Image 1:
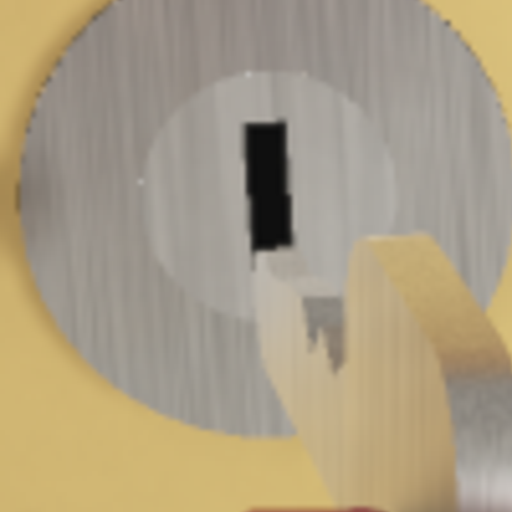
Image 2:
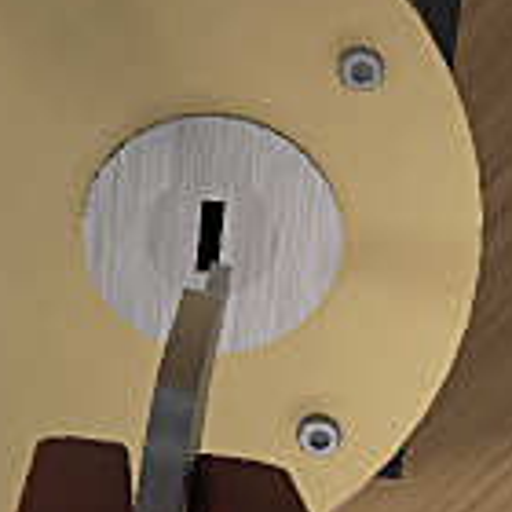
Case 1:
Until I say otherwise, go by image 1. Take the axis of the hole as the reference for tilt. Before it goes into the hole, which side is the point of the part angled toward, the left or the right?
It's angled toward the left.

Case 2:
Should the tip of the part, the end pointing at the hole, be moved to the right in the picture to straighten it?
Yes

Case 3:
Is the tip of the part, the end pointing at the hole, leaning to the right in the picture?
No

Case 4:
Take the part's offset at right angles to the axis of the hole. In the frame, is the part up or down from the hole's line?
It's down from the line in the frame.

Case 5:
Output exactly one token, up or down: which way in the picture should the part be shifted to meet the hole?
up

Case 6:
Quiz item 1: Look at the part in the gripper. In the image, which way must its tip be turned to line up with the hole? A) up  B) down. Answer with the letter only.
B

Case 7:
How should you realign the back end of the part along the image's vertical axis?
Tilt it up
